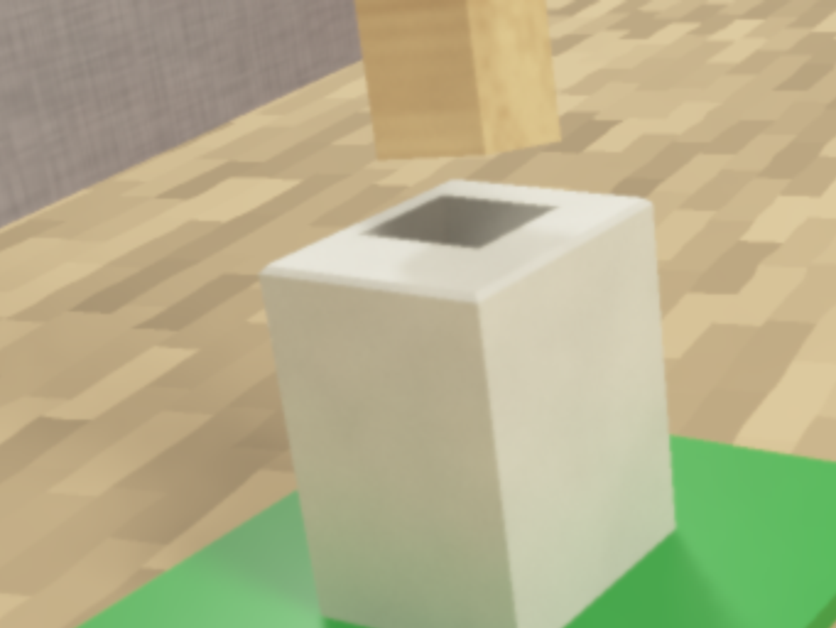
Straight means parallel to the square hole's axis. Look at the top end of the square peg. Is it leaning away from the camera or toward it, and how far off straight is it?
Away from the camera, 10 degrees
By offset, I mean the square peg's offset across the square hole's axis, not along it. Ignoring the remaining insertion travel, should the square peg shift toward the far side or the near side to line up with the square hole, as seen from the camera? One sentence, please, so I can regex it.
It should shift toward the far side.
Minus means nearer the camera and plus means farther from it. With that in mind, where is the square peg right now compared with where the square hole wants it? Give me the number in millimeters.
-3.7 mm
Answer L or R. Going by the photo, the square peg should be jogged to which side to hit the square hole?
L
